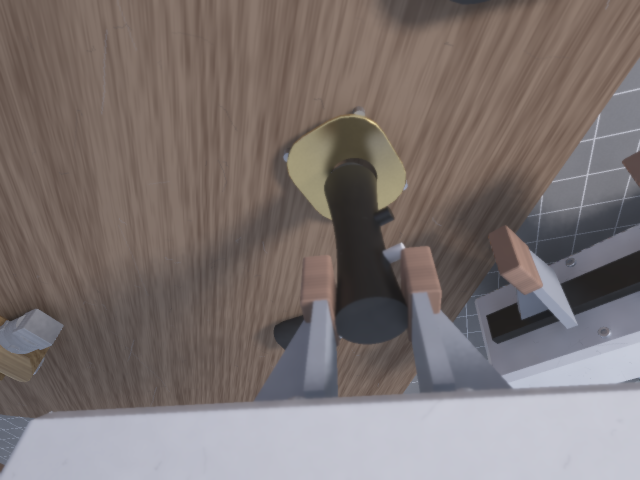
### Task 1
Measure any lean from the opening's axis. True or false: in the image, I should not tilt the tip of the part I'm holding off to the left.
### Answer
True
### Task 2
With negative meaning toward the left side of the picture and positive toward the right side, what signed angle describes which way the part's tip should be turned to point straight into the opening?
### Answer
+3°
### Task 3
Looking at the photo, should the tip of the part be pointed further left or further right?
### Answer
It should be pointed further right.
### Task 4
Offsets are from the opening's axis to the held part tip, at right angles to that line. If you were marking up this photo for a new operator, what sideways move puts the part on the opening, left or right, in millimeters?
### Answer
Right, 2.1 mm
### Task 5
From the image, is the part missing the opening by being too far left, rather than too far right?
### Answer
Yes
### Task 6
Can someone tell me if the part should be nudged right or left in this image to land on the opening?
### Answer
It should be nudged right.
